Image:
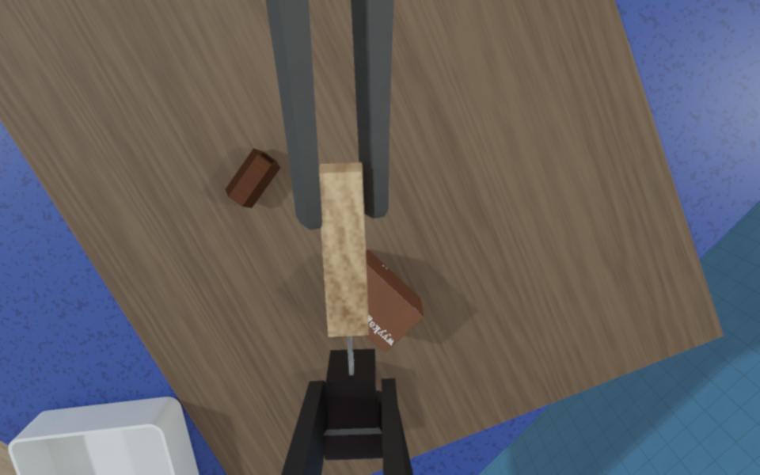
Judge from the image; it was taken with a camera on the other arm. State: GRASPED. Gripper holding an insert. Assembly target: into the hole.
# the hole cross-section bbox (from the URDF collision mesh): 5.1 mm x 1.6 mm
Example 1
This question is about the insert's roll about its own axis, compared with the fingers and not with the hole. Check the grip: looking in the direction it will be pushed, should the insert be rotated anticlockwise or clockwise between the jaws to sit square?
It should be rotated anticlockwise between the jaws.
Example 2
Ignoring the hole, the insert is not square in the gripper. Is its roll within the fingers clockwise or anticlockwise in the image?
Clockwise
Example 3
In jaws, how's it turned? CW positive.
+26°
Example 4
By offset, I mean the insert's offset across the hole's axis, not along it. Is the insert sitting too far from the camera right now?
No
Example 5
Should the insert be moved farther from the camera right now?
Yes
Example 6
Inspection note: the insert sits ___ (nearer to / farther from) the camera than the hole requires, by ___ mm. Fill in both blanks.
Nearer to, 5.0 mm
